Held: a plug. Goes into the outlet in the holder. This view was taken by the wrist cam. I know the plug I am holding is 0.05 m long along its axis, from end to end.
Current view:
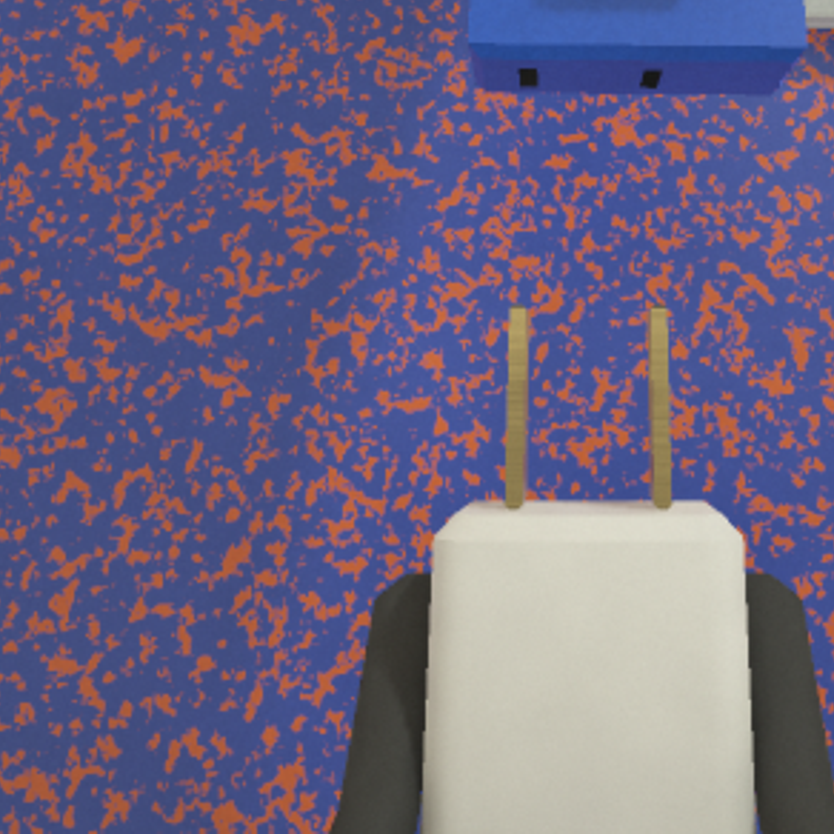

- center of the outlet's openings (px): (589, 78)
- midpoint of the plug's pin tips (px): (588, 307)
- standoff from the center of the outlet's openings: 23 mm
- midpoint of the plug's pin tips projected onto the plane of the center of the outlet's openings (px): (588, 66)
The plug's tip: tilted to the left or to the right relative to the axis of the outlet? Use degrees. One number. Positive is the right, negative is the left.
0.0
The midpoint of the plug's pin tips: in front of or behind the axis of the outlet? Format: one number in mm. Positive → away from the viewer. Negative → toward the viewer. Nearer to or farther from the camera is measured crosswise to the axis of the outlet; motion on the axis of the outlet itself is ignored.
-4
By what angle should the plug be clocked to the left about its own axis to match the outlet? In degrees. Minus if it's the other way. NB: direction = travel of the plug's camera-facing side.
-1.9
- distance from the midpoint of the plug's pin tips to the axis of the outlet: 4 mm
